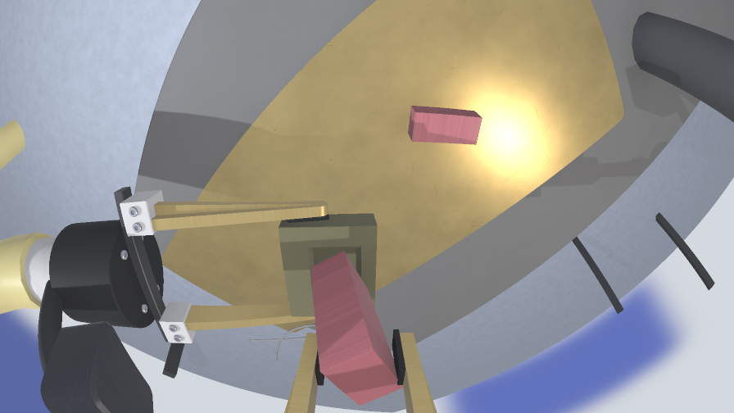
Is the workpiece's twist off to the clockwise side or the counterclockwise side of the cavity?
counterclockwise
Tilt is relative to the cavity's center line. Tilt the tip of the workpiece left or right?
Right
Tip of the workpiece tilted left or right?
Left
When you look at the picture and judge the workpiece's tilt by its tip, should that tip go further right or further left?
The tip should go further right.
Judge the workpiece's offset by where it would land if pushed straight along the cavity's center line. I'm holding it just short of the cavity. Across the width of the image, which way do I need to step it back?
To the left.
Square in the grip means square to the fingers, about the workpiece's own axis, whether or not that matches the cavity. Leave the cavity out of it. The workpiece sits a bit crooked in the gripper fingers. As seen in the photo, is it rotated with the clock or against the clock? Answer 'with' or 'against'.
against
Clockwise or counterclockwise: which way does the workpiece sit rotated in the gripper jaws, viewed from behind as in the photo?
Counterclockwise
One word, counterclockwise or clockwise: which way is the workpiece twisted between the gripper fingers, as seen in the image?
counterclockwise
